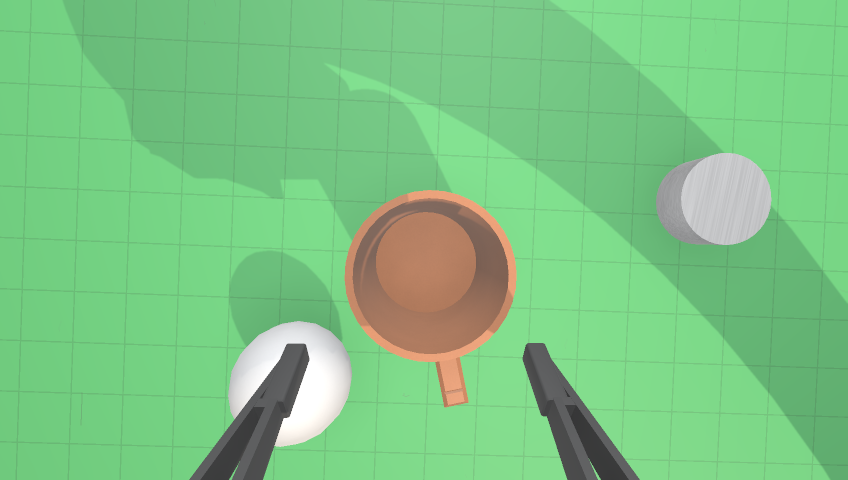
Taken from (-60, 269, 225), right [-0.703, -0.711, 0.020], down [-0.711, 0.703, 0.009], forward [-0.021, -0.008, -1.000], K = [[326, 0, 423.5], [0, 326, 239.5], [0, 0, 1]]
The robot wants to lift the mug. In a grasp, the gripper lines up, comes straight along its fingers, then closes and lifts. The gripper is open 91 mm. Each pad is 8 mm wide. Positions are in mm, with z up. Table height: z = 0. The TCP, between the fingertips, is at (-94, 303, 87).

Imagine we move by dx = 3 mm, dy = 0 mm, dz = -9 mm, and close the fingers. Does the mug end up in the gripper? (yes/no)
no

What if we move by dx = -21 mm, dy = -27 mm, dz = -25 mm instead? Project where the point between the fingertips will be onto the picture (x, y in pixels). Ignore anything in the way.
(483, 325)

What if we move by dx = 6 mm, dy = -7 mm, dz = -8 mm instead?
(419, 324)
